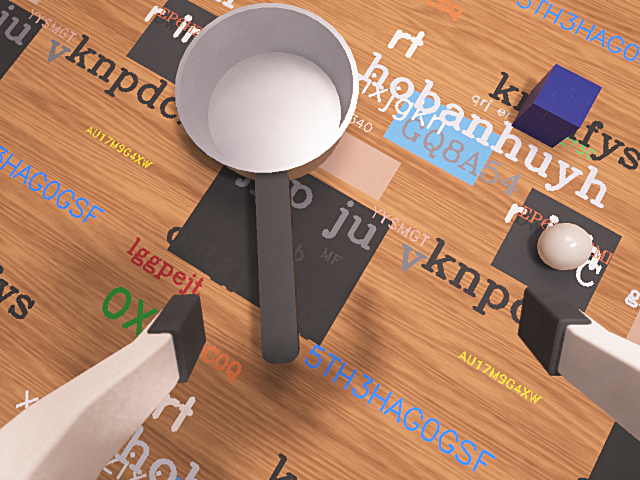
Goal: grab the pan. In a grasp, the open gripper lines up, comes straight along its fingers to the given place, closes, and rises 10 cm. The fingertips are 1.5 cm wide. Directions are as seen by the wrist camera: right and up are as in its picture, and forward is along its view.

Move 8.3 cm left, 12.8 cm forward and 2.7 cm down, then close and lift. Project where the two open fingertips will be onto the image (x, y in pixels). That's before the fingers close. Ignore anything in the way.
(129, 321) and (286, 318)

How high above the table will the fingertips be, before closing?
3.3 cm

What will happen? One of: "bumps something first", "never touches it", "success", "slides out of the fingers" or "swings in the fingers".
bumps something first

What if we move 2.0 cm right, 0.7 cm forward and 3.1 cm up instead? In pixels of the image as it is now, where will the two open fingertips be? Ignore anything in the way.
(269, 222) and (569, 214)

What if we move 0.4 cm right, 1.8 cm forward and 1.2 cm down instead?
(229, 343) and (506, 337)

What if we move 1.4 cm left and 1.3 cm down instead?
(158, 360) and (474, 354)

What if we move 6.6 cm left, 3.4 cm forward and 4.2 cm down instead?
(63, 408) and (311, 403)

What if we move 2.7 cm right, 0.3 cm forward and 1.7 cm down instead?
(290, 370) and (601, 364)

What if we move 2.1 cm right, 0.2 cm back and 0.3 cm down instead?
(268, 328) and (589, 321)

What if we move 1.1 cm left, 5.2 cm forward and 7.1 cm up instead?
(211, 134) and (436, 127)
